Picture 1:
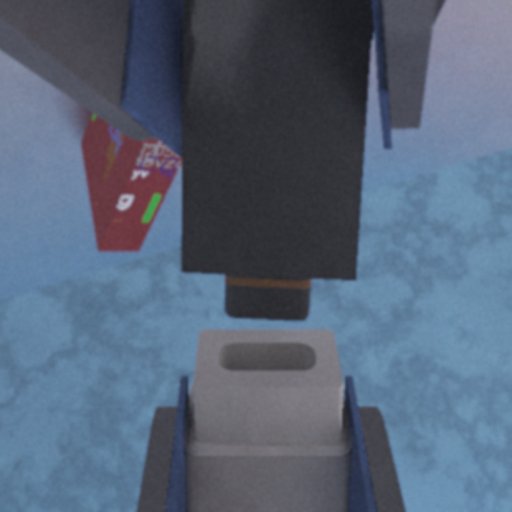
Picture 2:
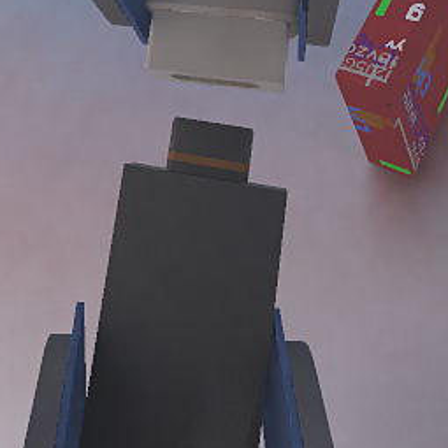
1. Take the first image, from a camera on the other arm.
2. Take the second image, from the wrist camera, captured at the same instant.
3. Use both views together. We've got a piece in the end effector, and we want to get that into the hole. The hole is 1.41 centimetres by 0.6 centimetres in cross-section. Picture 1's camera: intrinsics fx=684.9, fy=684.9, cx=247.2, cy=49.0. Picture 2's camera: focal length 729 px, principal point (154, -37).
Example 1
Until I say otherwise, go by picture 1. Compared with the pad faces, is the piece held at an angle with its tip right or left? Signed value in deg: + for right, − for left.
-7
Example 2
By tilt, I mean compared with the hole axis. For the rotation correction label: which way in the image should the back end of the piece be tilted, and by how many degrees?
Left, 2°
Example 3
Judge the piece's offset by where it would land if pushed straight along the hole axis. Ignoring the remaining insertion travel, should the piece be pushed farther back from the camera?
No.
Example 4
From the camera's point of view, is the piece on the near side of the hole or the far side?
The far side.
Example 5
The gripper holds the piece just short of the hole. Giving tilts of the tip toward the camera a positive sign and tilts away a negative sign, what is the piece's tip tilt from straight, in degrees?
+3°
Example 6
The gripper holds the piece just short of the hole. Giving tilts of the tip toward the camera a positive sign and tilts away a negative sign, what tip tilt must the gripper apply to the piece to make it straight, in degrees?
-3°
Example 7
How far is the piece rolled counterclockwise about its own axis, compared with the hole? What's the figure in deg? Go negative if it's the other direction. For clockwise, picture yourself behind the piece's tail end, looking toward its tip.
-2
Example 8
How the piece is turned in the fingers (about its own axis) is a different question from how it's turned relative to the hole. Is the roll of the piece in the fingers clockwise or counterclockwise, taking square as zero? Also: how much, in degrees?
8° counterclockwise
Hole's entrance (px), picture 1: (267, 356)
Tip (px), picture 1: (266, 311)
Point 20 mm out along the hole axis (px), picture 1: (268, 231)
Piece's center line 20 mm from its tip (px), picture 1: (271, 181)
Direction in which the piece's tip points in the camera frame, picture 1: [-0.03, 0.98, 0.19]
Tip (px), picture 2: (213, 122)
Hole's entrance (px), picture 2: (216, 81)
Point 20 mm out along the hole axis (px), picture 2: (200, 218)
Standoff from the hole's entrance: 0.6 cm
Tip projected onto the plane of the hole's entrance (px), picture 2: (218, 83)
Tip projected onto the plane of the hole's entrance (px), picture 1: (266, 348)
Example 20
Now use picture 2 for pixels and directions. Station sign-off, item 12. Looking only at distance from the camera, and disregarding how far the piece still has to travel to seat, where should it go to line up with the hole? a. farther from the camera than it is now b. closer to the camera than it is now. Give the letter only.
b
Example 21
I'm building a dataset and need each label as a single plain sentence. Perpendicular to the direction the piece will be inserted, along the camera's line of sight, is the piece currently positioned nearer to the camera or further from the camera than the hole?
It is positioned further from the camera.
